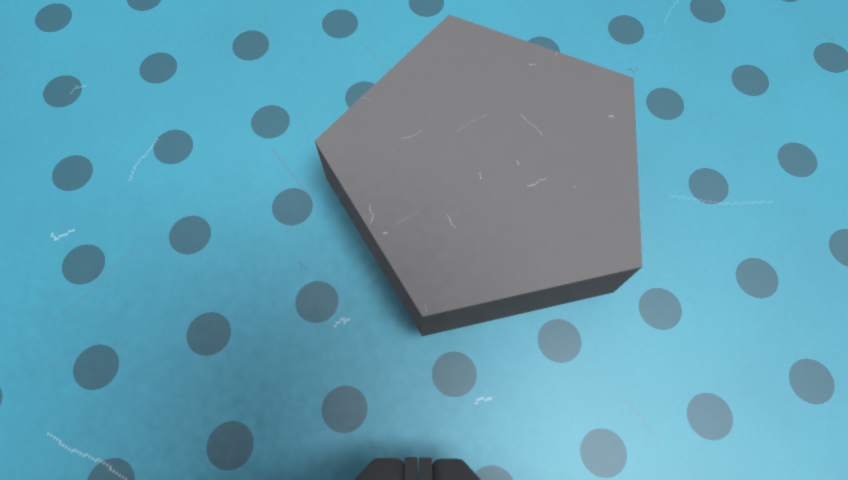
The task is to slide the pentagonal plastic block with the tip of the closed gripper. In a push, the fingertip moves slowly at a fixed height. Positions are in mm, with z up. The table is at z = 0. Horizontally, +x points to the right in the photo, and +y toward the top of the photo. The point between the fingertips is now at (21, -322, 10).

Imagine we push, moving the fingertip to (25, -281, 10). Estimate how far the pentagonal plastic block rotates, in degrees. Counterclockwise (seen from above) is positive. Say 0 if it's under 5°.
-10

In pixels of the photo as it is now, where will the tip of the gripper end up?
(440, 246)

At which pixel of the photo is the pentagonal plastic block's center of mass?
(487, 174)

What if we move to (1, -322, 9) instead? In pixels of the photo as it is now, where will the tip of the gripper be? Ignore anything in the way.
(300, 477)

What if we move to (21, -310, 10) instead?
(418, 404)

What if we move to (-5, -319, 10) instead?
(266, 459)

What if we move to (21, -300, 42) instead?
(418, 300)
